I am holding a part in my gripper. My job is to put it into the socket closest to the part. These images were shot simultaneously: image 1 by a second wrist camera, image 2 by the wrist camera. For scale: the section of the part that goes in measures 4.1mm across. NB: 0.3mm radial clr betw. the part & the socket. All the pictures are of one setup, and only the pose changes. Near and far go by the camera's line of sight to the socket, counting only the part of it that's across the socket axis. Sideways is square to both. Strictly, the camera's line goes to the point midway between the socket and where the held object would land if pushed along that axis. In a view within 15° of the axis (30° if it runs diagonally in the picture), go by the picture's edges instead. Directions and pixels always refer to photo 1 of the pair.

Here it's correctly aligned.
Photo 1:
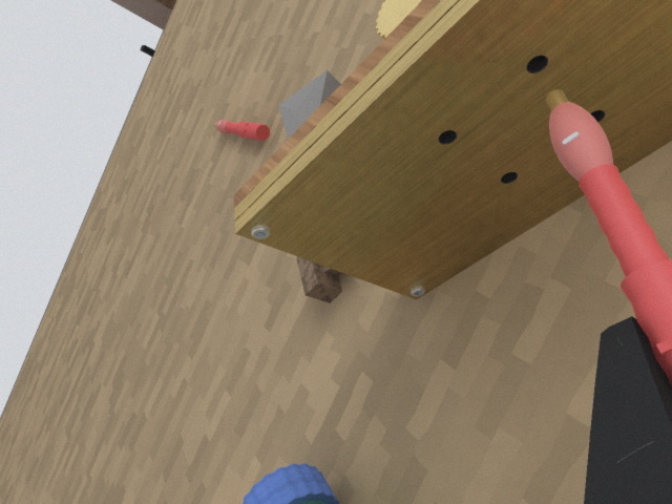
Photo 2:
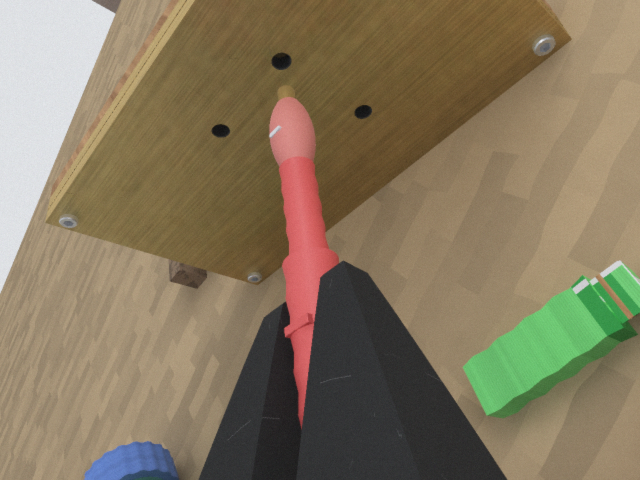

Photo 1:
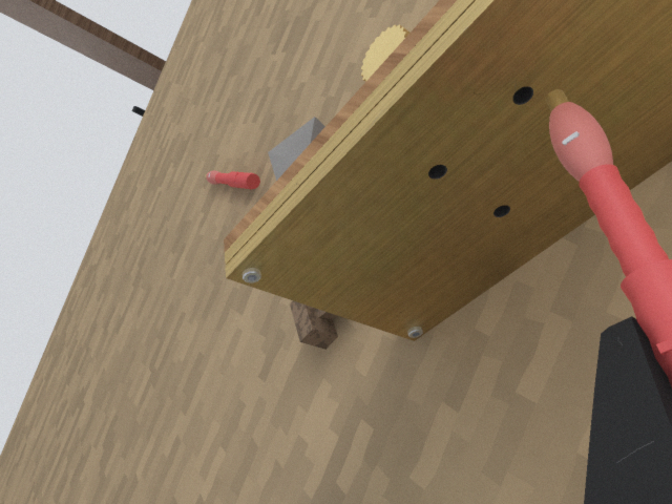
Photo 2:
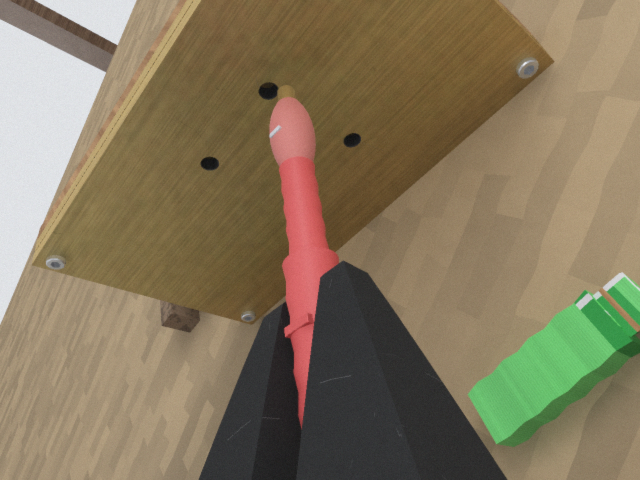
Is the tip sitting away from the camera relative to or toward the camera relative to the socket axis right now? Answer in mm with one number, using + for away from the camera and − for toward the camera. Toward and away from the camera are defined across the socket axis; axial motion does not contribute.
-0.7

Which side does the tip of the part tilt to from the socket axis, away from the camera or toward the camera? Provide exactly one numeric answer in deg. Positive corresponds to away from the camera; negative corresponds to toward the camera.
-3

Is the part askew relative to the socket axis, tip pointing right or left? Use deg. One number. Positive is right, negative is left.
5

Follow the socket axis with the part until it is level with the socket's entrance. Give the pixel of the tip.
[542, 79]

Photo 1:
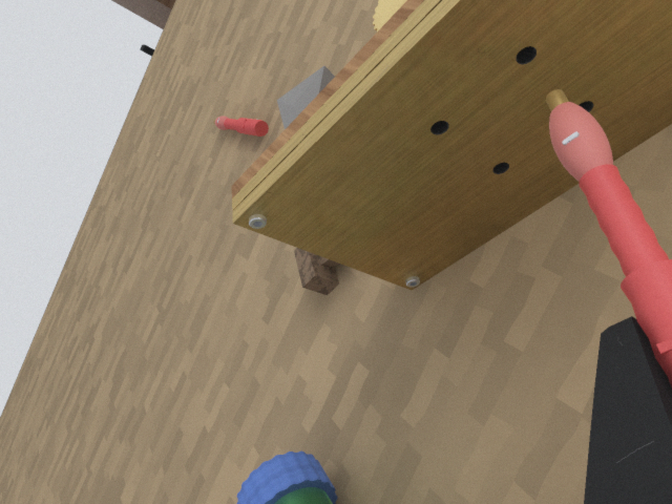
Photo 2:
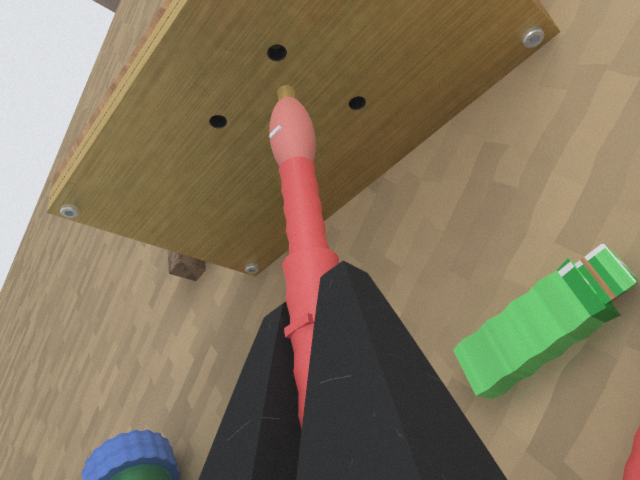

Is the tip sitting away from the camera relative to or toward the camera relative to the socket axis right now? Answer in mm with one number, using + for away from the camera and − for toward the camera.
-0.3

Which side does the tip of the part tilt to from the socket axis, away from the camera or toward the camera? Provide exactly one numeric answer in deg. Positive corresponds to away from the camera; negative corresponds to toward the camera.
0

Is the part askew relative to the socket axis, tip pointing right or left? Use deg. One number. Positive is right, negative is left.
0

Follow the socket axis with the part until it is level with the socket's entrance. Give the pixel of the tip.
[530, 51]

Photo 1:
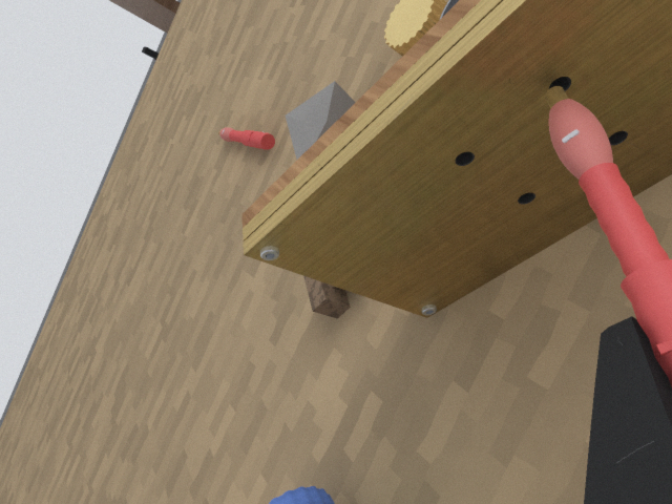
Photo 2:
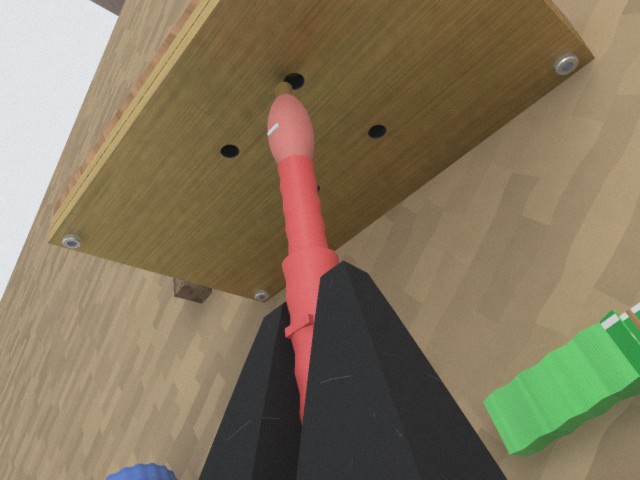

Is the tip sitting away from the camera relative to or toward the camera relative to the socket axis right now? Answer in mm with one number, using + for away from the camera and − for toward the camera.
-2.2

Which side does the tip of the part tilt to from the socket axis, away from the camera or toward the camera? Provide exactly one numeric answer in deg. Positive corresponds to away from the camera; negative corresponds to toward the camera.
-1

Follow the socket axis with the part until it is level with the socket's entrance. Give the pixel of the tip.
[549, 84]
